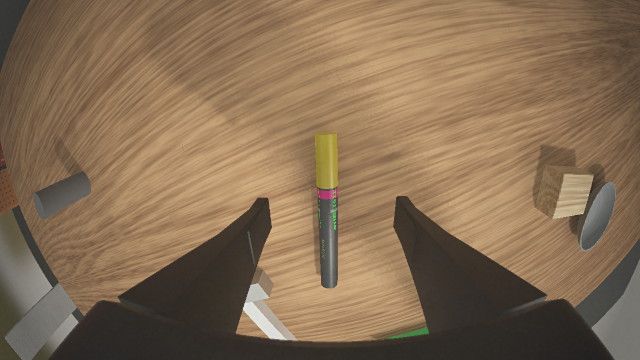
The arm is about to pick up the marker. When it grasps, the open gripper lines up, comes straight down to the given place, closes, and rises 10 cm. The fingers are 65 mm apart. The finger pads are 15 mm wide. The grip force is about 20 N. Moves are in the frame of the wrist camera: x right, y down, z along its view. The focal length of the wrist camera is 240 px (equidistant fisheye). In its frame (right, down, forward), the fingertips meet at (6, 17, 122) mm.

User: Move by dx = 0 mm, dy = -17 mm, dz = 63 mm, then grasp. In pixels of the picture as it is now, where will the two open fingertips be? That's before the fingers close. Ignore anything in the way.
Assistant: (286, 180) and (370, 179)

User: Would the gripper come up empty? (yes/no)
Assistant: no

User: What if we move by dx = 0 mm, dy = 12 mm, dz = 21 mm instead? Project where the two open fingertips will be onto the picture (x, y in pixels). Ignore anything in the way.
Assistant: (277, 227) and (383, 226)

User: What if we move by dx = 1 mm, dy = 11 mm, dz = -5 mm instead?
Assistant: (271, 236) and (398, 235)
